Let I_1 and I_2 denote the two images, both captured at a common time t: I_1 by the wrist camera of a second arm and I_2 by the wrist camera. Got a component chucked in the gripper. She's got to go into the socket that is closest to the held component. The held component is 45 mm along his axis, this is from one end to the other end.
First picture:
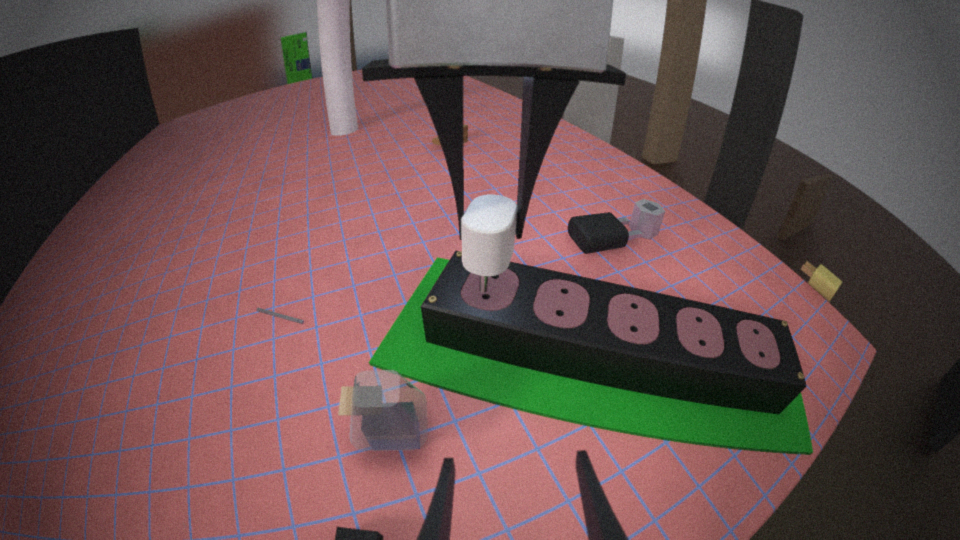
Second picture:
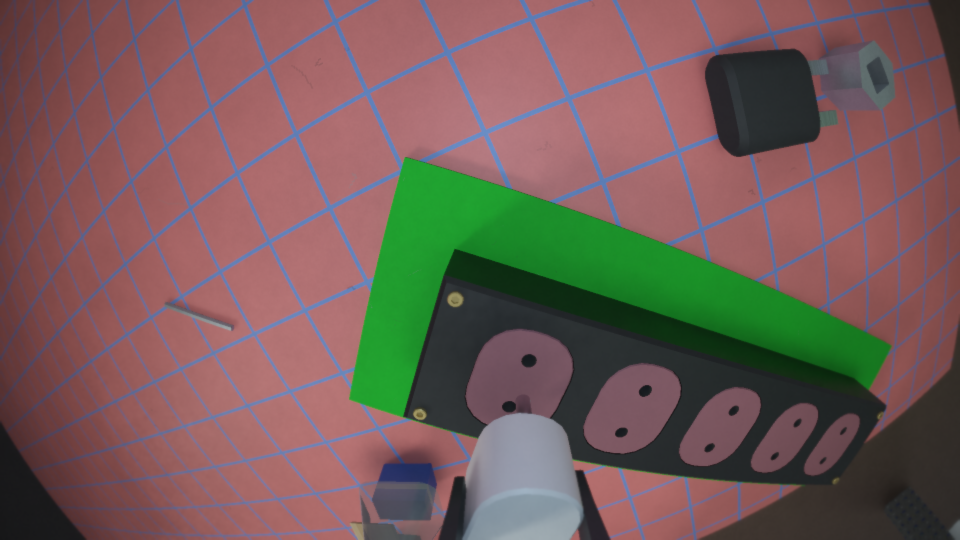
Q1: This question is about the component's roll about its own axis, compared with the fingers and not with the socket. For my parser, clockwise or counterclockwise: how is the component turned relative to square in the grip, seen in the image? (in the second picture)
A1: clockwise

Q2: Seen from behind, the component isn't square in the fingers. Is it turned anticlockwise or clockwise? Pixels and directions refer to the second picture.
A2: clockwise

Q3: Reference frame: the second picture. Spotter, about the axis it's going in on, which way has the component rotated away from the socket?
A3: Counterclockwise

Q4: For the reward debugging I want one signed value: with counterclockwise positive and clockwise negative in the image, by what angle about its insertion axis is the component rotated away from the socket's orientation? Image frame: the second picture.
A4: 2°

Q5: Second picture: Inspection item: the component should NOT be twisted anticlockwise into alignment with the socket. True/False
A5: True

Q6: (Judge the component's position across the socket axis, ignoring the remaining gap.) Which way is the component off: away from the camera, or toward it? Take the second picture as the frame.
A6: away

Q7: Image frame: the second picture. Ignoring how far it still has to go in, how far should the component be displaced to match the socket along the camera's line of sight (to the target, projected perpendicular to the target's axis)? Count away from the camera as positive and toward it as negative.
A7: -7 mm

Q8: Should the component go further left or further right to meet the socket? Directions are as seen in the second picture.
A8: right

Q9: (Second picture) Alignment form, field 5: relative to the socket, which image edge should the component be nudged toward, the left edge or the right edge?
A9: Right edge
